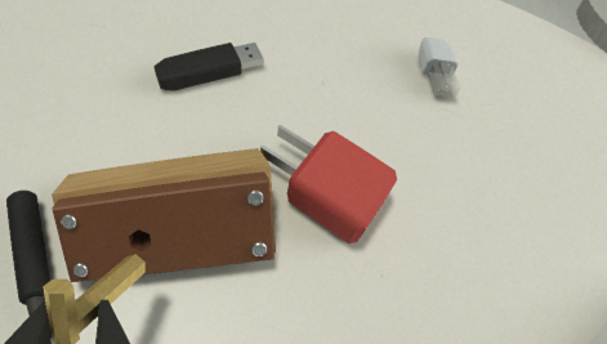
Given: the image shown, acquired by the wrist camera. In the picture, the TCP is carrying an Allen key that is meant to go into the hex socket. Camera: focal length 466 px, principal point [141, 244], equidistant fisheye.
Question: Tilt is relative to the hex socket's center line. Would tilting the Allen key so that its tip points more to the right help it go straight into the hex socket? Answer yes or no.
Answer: no

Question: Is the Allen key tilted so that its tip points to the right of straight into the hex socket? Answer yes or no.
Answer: yes
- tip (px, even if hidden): [136, 263]
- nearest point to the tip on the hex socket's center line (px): [135, 261]

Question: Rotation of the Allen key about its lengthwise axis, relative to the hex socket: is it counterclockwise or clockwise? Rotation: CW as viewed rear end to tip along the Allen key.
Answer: clockwise
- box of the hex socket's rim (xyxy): [128, 230, 151, 251]
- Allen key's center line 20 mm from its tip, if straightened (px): [130, 295]
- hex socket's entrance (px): [140, 240]
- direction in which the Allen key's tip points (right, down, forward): [0.50, -0.42, 0.76]

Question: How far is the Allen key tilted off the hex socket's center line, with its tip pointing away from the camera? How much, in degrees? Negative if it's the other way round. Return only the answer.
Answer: -9

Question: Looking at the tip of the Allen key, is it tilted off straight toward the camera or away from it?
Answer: Toward

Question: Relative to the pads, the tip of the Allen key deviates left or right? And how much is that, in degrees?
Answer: 31° right

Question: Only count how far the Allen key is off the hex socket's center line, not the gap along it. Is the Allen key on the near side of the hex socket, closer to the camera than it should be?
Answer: No
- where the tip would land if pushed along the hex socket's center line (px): [140, 243]
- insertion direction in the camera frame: [0.08, -0.41, 0.91]
